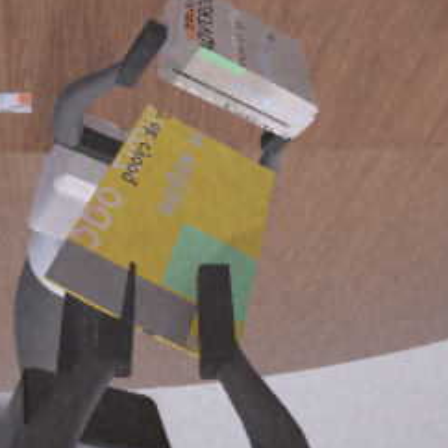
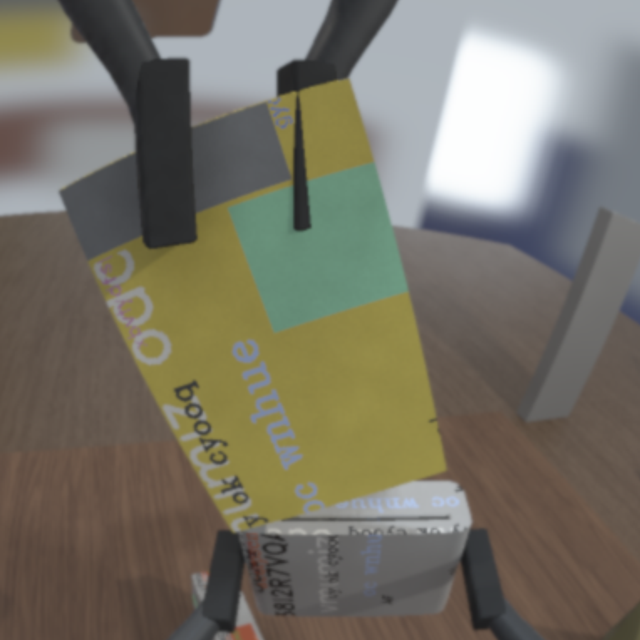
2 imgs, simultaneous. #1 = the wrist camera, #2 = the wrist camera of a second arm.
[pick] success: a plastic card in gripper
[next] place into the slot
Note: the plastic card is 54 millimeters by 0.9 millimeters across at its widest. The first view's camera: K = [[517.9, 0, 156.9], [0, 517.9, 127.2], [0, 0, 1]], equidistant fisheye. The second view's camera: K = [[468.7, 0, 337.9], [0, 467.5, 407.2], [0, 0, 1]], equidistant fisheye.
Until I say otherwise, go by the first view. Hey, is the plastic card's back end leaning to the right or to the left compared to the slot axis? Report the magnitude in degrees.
Left, 12°
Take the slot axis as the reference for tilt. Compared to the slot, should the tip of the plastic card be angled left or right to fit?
Left.
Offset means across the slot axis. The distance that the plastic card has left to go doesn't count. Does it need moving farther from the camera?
No.
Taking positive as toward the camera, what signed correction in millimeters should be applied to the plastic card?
+5.2 mm
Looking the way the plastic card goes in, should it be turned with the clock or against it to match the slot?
With it
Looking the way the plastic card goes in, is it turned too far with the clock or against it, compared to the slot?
Against it
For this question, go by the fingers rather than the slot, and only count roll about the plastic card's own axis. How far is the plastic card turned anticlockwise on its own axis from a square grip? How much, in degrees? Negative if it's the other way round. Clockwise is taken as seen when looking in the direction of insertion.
-21
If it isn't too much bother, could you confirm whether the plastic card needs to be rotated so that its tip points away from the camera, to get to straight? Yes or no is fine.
No
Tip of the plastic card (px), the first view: (212, 139)
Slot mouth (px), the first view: (233, 99)
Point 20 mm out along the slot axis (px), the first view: (236, 136)
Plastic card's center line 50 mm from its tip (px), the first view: (177, 232)
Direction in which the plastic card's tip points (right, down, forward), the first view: [0.29, -0.53, 0.80]
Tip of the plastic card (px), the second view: (337, 503)
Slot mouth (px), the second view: (352, 518)
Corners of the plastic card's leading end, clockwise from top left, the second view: (238, 529), (440, 470), (441, 473), (238, 532)
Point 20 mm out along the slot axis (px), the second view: (354, 464)
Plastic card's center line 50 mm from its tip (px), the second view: (262, 311)
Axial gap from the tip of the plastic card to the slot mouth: 15.9 mm
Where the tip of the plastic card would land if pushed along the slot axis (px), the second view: (337, 544)
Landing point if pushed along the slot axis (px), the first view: (211, 110)
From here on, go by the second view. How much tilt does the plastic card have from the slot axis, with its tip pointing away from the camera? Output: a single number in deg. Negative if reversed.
-2
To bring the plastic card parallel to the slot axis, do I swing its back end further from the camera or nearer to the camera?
Nearer
